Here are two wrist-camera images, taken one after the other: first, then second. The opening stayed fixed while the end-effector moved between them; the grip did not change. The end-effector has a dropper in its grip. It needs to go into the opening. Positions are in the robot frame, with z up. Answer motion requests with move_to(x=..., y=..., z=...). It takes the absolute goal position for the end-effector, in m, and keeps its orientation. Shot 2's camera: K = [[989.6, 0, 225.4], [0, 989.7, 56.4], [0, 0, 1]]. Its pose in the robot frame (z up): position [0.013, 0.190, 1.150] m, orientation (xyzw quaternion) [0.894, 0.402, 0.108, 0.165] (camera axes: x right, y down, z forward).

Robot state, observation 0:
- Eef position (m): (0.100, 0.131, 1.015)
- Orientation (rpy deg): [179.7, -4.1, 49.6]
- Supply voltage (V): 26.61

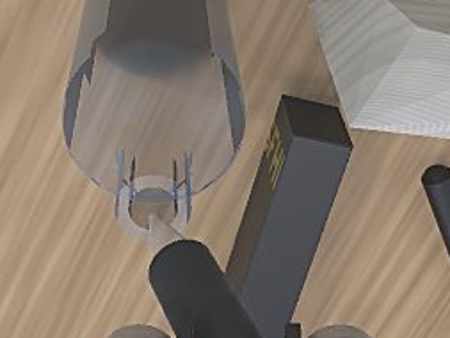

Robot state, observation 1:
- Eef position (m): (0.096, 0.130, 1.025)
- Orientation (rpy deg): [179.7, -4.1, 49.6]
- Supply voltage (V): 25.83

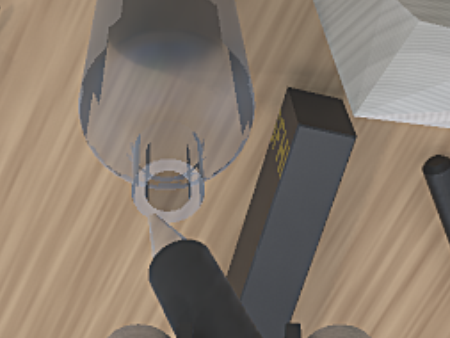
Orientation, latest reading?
[179.7, -4.1, 49.6]
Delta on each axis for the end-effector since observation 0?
(-0.004, -0.001, 0.010)
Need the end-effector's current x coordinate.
0.096
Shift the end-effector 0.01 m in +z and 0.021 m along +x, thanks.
move_to(x=0.117, y=0.130, z=1.035)
